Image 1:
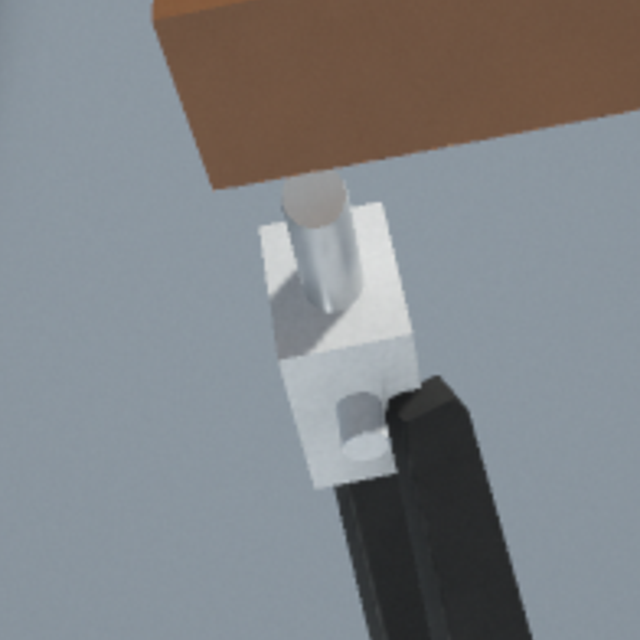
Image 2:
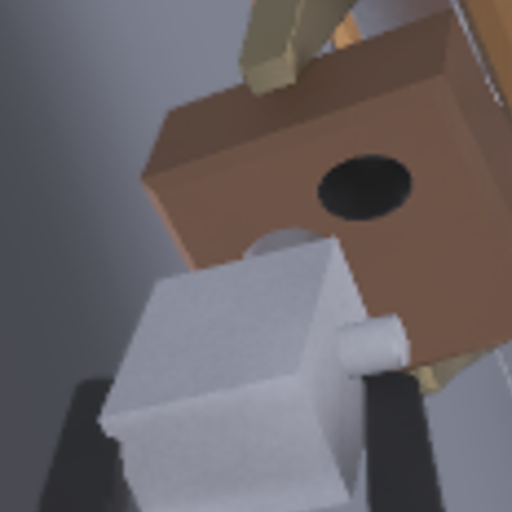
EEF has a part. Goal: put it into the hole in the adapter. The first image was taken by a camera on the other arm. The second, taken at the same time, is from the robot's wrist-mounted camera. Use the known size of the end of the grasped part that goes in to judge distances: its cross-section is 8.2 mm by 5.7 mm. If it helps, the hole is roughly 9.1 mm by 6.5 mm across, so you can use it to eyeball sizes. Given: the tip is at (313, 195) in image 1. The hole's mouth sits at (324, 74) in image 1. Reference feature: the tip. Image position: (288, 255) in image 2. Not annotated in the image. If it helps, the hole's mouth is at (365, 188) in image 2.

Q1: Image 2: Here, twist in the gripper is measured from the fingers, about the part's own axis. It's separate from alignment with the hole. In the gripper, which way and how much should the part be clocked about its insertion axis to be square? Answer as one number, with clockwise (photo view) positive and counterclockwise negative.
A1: 18.4°
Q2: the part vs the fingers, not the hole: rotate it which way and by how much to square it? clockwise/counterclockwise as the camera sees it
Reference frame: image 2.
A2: clockwise, 18.4°
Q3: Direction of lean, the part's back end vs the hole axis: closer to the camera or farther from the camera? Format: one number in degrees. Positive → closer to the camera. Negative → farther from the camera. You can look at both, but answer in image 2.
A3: 2.2
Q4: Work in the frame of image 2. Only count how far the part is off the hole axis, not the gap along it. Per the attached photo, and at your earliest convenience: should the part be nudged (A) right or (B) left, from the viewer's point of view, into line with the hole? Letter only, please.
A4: A
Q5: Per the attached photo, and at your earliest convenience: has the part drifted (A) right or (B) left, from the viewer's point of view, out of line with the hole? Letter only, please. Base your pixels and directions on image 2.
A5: B
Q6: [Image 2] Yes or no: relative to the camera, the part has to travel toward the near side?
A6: No
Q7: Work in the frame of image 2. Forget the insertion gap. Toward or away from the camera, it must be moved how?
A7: Away from the camera
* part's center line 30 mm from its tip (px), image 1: (361, 407)
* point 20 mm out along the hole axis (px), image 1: (372, 256)
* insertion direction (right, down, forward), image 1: [-0.22, -0.73, -0.65]
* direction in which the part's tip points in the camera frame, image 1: [-0.17, -0.74, -0.65]
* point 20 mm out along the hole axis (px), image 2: (341, 305)
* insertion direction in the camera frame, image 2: [0.17, -0.41, 0.89]
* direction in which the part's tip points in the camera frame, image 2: [0.19, -0.37, 0.91]
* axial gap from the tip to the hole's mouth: 15.6 mm
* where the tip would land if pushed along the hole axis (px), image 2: (311, 168)
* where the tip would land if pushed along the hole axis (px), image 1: (271, 52)
